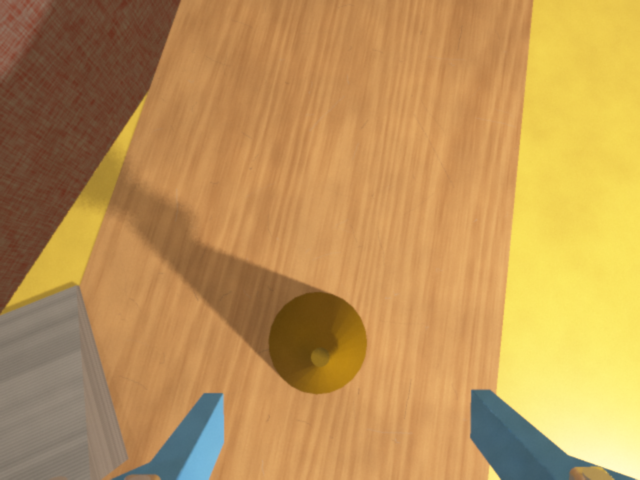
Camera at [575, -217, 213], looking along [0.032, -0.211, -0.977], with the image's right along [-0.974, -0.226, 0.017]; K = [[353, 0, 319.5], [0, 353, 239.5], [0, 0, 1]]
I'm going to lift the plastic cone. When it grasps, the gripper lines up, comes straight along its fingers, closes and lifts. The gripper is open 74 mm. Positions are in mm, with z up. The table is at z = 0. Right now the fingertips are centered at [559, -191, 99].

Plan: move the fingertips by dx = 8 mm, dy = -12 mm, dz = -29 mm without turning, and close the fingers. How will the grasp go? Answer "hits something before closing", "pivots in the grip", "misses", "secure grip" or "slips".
secure grip
